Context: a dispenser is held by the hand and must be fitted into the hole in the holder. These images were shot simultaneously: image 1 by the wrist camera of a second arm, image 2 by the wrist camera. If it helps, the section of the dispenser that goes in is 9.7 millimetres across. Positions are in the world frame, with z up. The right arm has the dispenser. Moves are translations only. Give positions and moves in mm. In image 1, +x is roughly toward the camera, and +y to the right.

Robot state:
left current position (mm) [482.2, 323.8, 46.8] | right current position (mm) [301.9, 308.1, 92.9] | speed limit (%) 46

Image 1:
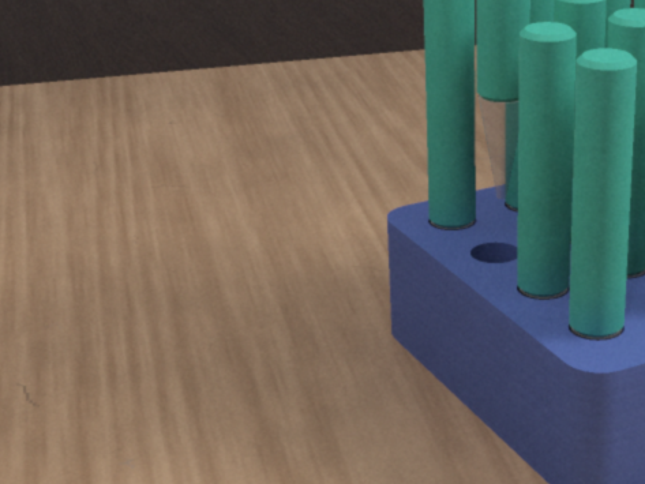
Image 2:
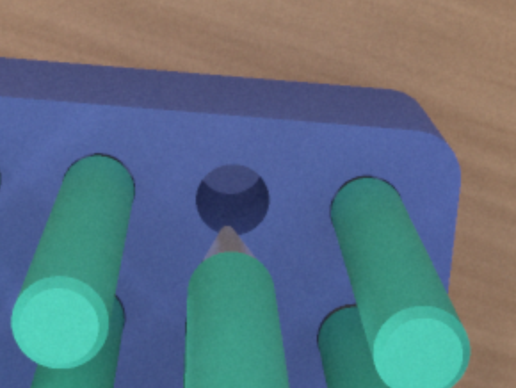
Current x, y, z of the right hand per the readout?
[301.9, 308.1, 92.9]
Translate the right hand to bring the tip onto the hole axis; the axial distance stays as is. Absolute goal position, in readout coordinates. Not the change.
[301.7, 306.8, 92.9]
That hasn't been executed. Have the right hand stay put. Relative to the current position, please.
[0.0, 0.0, 0.0]
